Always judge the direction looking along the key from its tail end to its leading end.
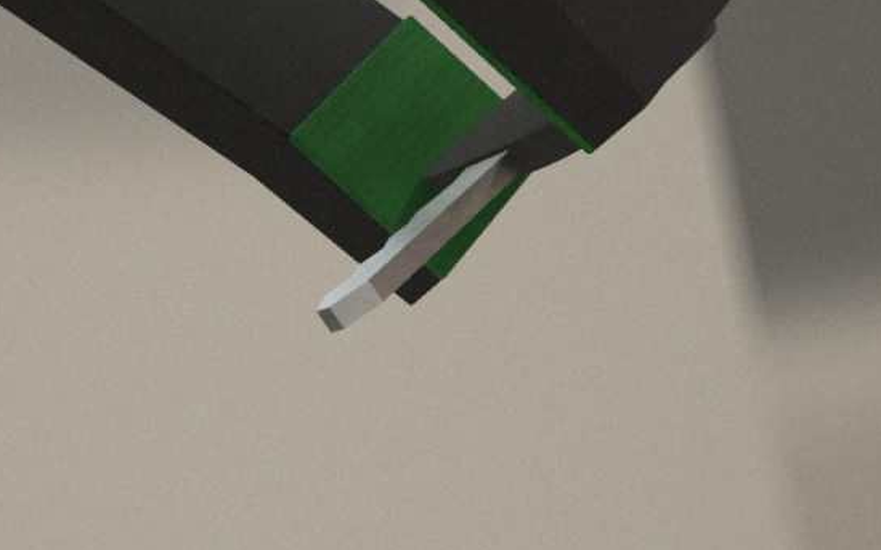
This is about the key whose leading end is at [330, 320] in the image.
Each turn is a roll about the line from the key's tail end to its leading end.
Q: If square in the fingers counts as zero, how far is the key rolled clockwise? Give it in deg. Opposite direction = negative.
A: -14
